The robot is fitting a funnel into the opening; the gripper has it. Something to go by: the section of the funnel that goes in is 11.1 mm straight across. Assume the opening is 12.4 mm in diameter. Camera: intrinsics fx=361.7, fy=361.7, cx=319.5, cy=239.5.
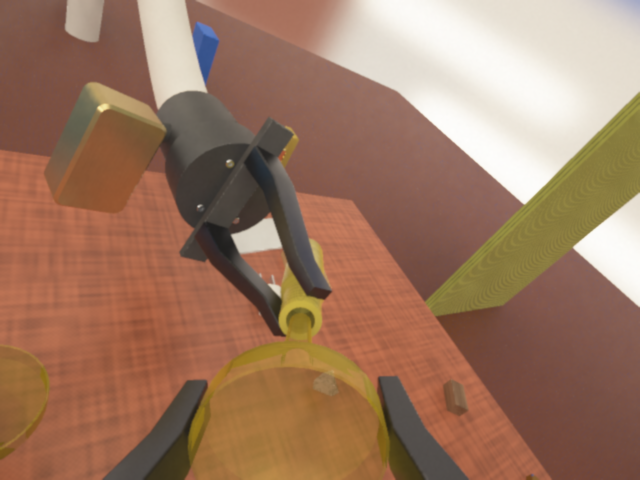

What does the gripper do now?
It's lined up and straight, so guide it straight in.
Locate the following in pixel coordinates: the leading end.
[300, 322]
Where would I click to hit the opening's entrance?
[300, 320]
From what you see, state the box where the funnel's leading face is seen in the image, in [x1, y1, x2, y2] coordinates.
[289, 312, 310, 332]
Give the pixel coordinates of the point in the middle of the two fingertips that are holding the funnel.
[293, 397]
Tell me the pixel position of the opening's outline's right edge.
[315, 321]
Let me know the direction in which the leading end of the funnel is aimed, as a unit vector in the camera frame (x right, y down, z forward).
[-0.01, -0.24, 0.97]
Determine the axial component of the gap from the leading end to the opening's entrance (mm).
2 mm
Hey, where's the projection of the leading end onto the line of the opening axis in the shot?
[300, 322]
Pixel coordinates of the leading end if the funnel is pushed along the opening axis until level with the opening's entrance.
[300, 320]
